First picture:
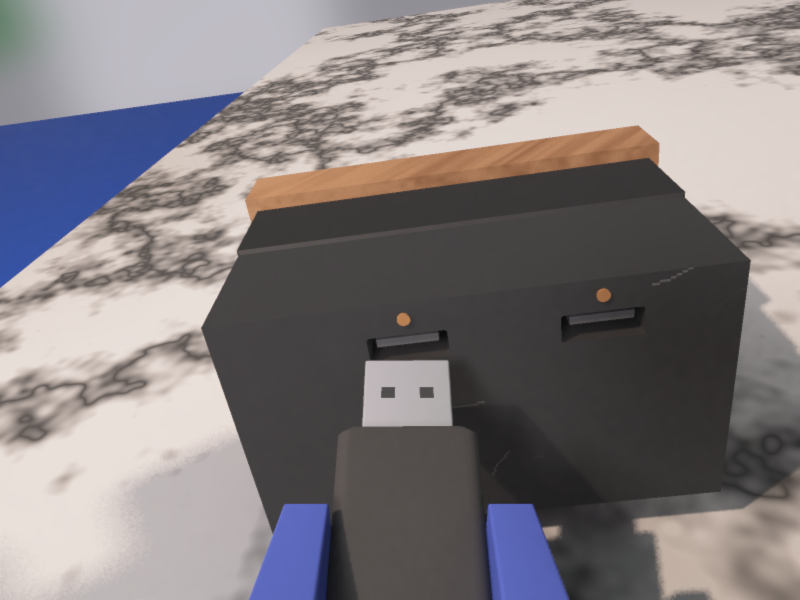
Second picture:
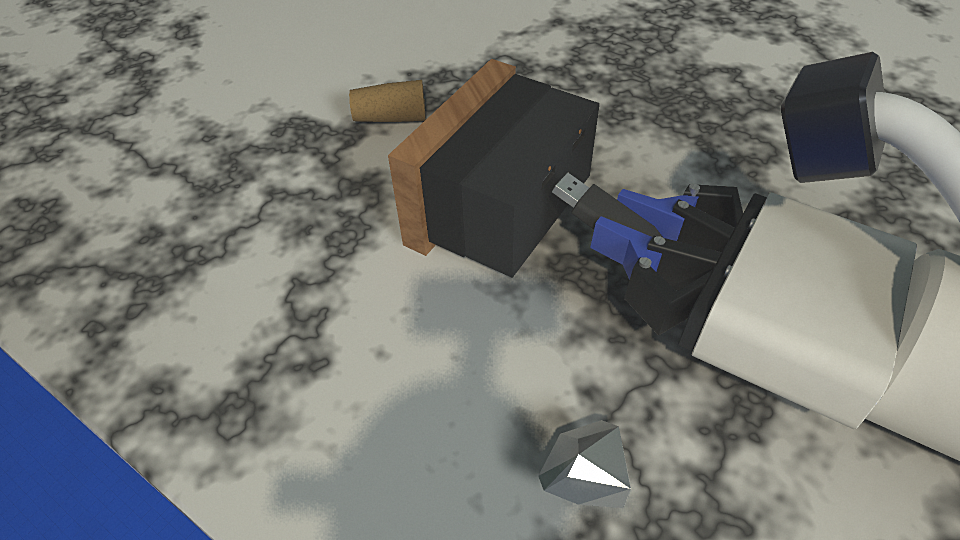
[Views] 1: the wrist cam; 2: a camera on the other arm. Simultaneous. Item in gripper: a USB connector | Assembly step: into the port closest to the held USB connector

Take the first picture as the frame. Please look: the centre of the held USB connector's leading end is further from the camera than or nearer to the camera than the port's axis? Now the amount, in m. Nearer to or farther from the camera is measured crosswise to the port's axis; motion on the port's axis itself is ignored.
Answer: 0.0000 m

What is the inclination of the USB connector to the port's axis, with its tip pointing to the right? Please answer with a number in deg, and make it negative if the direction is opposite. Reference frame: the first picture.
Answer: -0.2

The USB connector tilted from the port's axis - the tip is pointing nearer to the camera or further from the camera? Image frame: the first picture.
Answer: Nearer

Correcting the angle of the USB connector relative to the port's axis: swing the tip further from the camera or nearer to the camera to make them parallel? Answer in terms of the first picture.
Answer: Further

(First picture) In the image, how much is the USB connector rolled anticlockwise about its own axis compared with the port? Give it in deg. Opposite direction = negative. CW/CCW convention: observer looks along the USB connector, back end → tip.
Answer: -7.8

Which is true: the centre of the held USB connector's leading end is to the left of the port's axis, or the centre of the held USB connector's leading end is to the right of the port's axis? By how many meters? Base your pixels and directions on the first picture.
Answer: 0.0002 m left

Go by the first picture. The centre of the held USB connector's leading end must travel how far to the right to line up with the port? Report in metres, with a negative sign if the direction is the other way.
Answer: 0.0002
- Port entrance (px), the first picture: (408, 347)
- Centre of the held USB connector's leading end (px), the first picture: (407, 368)
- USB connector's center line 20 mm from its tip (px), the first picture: (408, 497)
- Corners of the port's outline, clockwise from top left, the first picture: (365, 339), (447, 329), (450, 356), (371, 365)
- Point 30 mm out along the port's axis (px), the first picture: (409, 495)
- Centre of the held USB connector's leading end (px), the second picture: (559, 182)
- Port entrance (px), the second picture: (548, 177)
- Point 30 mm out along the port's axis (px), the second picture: (611, 201)
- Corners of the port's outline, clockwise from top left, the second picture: (555, 165), (554, 173), (541, 189), (542, 181)
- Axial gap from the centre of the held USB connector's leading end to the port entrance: 0.0055 m
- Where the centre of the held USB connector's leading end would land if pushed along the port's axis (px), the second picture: (548, 177)
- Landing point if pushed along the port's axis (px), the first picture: (407, 347)

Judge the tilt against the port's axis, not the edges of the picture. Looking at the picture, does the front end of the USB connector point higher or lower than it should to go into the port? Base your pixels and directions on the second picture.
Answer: higher

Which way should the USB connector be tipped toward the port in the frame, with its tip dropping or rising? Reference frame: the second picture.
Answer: dropping

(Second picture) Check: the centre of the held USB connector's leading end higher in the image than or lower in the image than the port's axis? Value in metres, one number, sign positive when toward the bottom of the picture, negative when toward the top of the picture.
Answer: 0.0001
